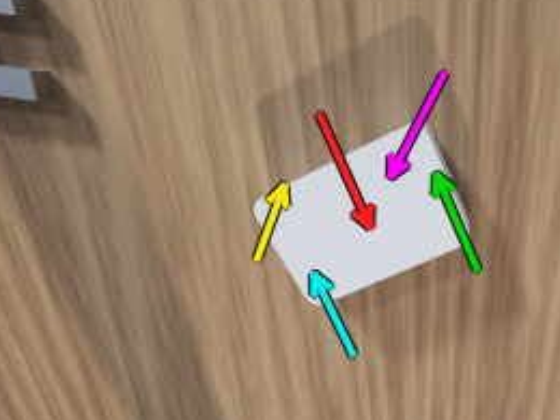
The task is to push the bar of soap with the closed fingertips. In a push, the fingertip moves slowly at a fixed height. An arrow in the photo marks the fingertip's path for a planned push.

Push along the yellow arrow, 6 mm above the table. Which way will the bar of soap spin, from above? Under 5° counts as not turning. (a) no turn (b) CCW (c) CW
c
